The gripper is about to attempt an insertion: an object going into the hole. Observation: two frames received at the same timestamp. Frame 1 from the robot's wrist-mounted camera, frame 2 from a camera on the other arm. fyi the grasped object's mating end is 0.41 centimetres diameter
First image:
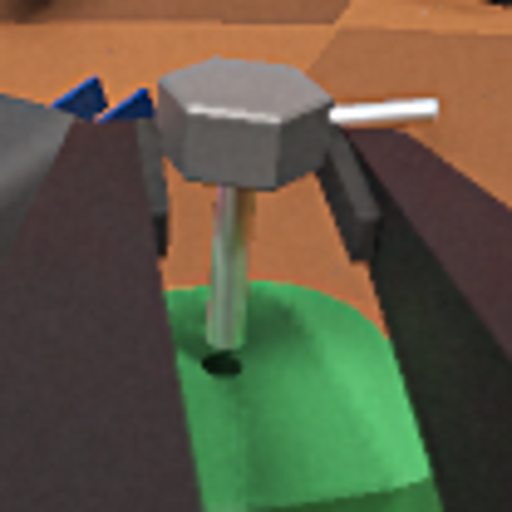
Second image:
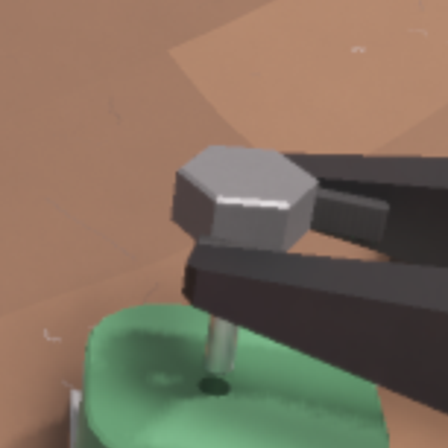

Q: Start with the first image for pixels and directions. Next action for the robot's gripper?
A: It's lined up and straight, so push it straight in.
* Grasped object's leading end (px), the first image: [223, 344]
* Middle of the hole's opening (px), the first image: [221, 365]
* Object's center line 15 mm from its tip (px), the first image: [234, 217]
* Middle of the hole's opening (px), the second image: [214, 386]
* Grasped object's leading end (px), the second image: [217, 370]
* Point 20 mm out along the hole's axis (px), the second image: [234, 257]
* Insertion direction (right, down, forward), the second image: [-0.08, 0.88, 0.47]
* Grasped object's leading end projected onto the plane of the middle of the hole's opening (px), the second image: [214, 386]
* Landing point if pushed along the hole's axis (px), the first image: [222, 366]
